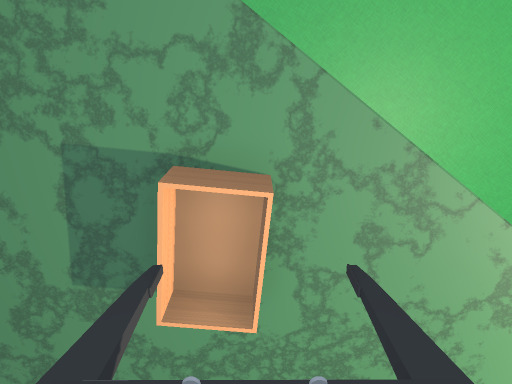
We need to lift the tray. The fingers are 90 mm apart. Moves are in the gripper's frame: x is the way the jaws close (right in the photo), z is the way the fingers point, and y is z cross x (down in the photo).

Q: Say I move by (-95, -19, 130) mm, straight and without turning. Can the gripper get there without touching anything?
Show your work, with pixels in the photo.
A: Path of the gripper's tip: (254, 268) to (140, 166)
Height above the table: 161 mm to 31 mm
Nothing is in the way.
Answer: Yes

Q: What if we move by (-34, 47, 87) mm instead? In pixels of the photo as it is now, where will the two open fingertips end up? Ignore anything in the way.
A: (152, 263) and (268, 262)

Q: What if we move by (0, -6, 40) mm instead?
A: (179, 223) and (330, 223)

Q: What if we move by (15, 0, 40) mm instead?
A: (205, 233) and (354, 233)

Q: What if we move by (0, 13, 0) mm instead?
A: (165, 292) and (344, 291)

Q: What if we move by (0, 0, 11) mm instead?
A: (168, 257) and (341, 257)

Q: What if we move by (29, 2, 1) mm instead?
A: (222, 270) and (403, 270)

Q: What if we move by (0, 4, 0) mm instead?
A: (163, 275) and (345, 275)

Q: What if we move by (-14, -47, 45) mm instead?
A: (152, 154) and (309, 154)
